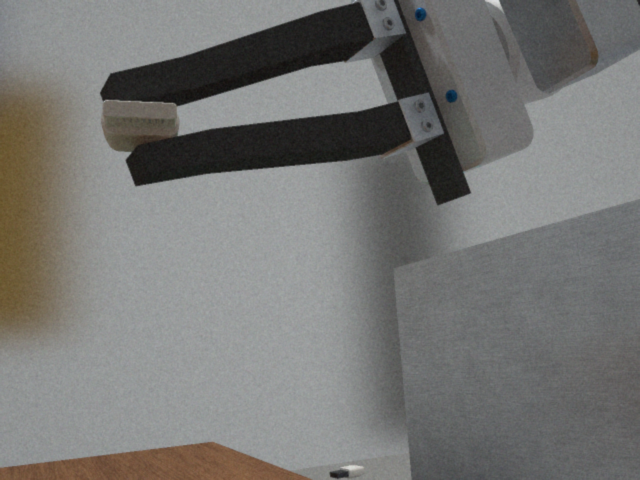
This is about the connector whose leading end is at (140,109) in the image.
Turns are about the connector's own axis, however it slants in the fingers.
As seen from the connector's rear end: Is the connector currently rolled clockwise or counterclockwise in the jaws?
counterclockwise

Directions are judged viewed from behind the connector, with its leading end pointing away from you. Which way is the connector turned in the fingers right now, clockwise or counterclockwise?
counterclockwise

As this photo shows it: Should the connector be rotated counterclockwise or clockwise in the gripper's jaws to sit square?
counterclockwise

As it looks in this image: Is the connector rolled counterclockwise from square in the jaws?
no
